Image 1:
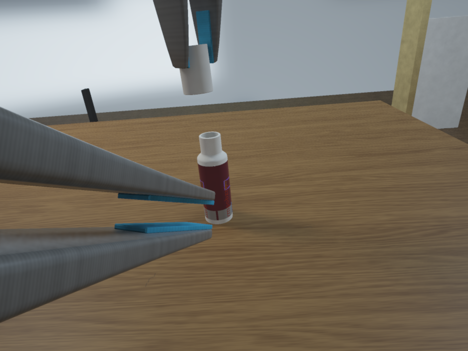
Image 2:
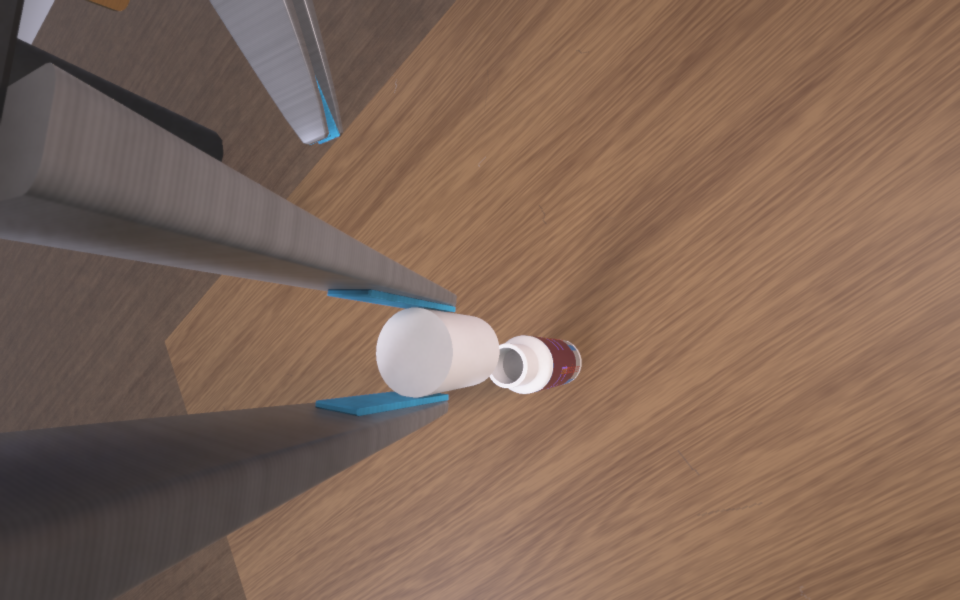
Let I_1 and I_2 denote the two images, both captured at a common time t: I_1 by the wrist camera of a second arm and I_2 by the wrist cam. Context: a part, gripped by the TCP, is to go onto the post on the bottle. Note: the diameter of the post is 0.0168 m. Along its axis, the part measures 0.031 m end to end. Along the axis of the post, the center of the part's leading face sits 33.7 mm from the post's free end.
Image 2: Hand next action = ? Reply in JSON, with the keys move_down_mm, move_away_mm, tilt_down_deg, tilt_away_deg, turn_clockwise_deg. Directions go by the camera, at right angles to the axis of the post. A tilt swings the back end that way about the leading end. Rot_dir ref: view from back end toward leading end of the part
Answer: {"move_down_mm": 5.5, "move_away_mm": 1.1, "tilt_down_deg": -1, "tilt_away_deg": 3, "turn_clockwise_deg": 0}
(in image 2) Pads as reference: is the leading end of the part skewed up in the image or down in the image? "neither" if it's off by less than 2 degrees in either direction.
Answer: neither
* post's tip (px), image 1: (209, 134)
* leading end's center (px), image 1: (198, 92)
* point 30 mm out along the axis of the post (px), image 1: (205, 96)
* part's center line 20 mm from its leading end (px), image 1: (194, 63)
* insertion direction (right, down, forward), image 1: [0.08, 0.90, 0.43]
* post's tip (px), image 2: (506, 365)
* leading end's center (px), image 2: (467, 350)
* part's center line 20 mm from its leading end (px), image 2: (435, 351)
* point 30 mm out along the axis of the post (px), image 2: (470, 368)
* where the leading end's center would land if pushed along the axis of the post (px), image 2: (508, 350)
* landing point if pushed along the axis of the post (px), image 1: (204, 136)
